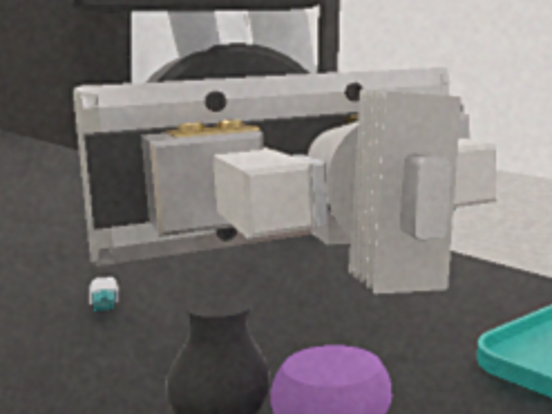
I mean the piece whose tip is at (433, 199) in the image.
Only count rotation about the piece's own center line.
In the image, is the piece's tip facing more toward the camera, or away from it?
toward
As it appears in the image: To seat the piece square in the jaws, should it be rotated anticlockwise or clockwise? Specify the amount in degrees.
7° anticlockwise
